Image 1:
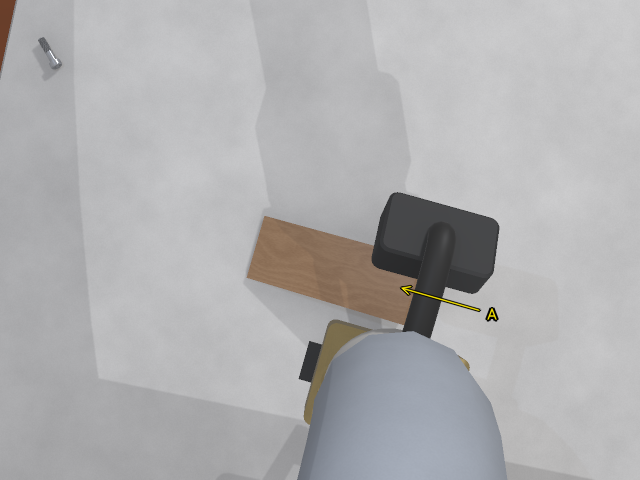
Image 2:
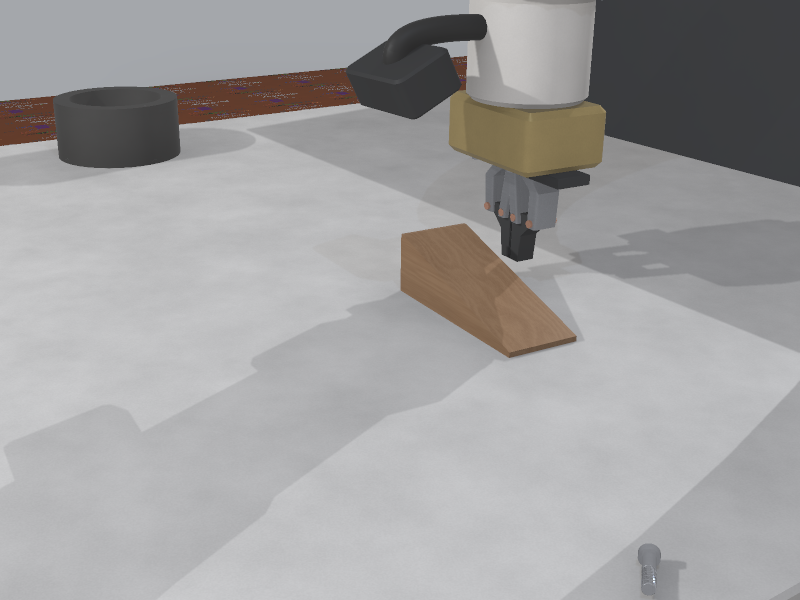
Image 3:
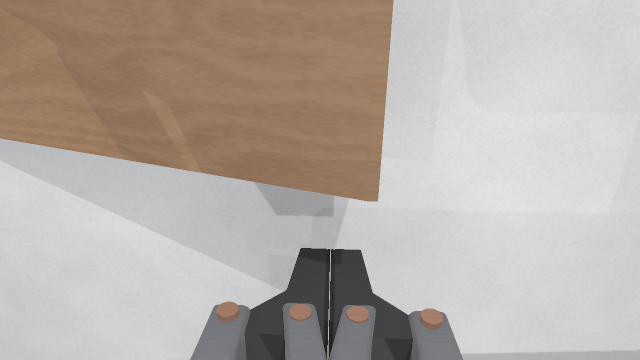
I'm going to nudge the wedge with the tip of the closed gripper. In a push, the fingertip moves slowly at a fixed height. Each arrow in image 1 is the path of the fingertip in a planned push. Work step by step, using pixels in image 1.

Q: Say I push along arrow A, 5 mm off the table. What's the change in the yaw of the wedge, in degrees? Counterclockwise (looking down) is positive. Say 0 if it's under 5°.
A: Center of mass: [354, 275]
Path: [479, 310] to [402, 288]
The line of the push goes through the center of mass.
That leaves almost no lever to turn it.
Answer: 0
